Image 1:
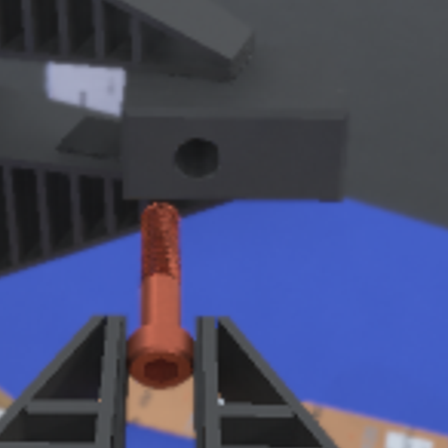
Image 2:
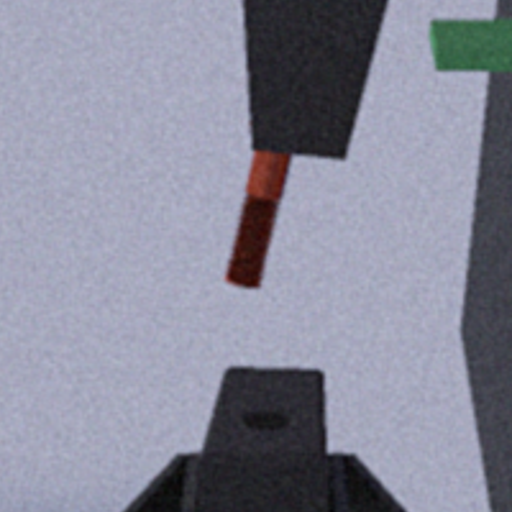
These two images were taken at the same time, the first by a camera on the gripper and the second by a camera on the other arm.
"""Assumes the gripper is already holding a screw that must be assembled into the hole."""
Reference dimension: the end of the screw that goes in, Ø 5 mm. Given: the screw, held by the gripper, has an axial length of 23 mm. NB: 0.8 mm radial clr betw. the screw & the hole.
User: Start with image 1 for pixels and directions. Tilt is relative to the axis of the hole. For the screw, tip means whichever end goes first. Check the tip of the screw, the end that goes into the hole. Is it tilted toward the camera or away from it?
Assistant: Toward the camera

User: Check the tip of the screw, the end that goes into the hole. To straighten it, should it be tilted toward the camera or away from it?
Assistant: Away from it

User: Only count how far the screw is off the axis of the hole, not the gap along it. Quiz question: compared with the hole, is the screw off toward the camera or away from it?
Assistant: Toward it

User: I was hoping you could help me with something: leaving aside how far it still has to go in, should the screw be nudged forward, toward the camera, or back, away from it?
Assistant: back

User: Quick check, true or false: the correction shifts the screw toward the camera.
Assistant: False

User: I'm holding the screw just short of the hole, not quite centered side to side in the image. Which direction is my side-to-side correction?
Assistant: Rightward.

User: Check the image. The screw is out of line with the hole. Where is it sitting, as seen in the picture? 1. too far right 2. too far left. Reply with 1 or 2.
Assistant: 2
